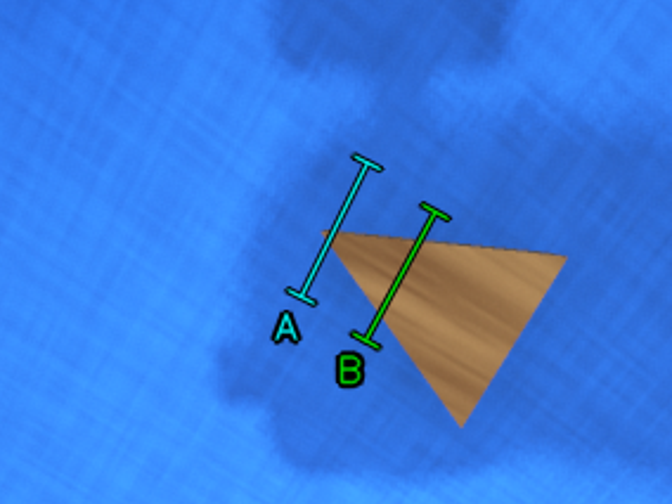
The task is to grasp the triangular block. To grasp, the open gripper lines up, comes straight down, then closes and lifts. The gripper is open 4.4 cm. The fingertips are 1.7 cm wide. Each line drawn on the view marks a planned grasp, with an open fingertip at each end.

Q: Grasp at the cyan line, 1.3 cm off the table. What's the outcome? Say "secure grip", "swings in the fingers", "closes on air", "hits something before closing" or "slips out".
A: secure grip
